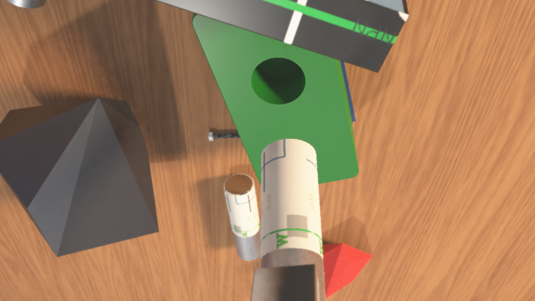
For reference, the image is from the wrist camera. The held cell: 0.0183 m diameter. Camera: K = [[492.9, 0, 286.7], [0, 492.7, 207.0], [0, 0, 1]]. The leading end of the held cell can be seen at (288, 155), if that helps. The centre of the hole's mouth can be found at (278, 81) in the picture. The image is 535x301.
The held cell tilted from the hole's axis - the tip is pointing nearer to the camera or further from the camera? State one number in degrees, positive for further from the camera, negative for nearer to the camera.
-11

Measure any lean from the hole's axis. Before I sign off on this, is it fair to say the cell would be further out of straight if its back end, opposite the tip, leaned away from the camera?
Yes

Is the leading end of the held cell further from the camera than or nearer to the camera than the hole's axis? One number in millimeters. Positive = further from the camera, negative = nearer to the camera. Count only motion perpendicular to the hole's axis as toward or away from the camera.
1

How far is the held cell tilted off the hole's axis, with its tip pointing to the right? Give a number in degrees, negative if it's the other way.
-1

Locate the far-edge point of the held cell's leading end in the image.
(288, 171)

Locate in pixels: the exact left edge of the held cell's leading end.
(261, 155)

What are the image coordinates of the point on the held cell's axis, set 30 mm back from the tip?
(291, 234)

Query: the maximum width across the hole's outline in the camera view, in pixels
54 px

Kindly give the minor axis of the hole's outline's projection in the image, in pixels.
47 px

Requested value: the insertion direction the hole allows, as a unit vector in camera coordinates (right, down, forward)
[0.00, -0.74, 0.68]

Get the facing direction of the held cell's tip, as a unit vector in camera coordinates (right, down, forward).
[-0.02, -0.85, 0.52]

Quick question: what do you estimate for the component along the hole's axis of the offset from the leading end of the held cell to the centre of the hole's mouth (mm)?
42 mm

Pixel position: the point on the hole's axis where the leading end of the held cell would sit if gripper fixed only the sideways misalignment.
(276, 153)

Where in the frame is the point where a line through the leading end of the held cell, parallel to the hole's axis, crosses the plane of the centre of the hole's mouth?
(288, 83)
